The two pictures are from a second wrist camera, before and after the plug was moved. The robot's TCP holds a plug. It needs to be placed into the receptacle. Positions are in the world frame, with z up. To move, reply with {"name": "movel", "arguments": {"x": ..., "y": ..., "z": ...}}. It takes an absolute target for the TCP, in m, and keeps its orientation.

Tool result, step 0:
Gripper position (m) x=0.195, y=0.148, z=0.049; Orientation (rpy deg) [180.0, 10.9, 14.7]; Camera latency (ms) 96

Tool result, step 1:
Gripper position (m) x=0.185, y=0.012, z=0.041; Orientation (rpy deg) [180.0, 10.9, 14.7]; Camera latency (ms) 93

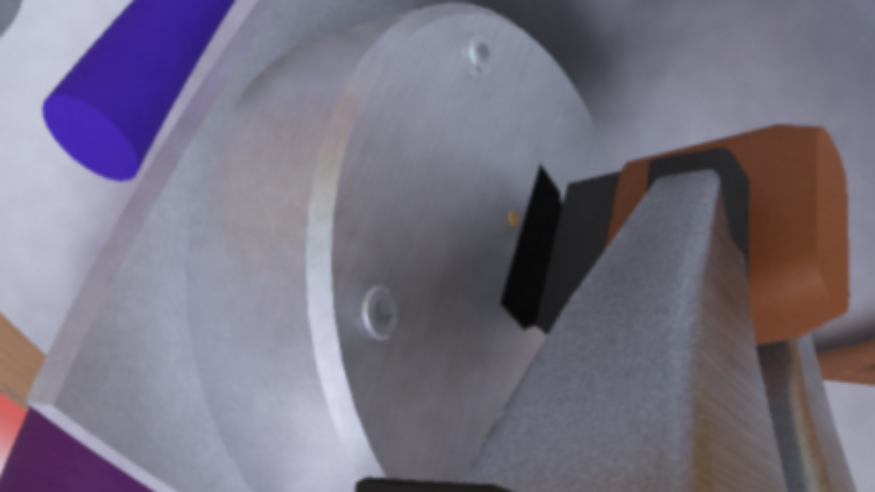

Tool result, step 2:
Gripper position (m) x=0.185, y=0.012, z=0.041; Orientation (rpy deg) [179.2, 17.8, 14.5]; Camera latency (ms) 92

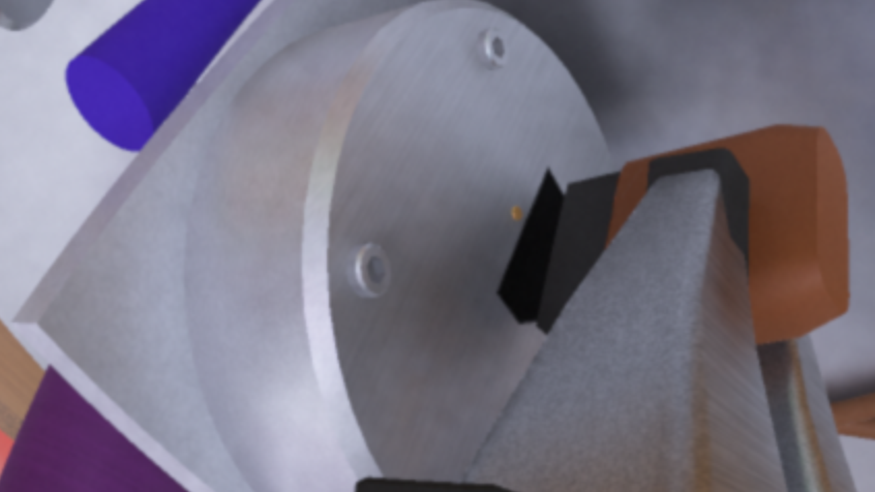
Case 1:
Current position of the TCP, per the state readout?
x=0.185, y=0.012, z=0.041
